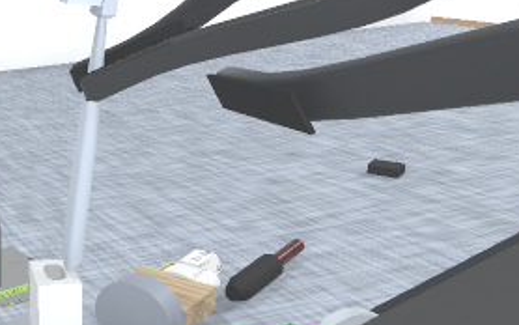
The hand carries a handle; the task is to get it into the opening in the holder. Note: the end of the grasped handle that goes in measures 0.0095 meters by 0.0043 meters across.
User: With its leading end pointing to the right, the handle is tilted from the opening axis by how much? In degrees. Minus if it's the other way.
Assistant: -7
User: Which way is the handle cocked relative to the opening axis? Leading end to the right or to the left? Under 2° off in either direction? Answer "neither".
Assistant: Left
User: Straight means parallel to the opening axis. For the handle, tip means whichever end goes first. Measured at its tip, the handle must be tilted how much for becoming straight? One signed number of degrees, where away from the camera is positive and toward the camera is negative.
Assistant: +4°
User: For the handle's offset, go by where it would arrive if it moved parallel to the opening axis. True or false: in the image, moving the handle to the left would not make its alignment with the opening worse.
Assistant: True
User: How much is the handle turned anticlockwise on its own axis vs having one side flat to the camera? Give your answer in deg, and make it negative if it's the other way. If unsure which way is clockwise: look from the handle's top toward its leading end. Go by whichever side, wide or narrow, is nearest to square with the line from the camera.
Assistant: 17
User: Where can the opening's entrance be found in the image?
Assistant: (54, 271)
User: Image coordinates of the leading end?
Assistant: (69, 267)
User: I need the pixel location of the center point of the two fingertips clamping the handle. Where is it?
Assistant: (78, 85)
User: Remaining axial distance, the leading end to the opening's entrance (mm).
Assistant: 1 mm
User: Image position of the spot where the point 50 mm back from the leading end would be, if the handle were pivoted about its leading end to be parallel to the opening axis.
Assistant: (68, 96)
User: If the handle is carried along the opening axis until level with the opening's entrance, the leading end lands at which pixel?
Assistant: (69, 270)
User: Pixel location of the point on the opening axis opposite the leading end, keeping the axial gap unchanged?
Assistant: (54, 268)
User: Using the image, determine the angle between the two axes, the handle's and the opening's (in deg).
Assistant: 8°
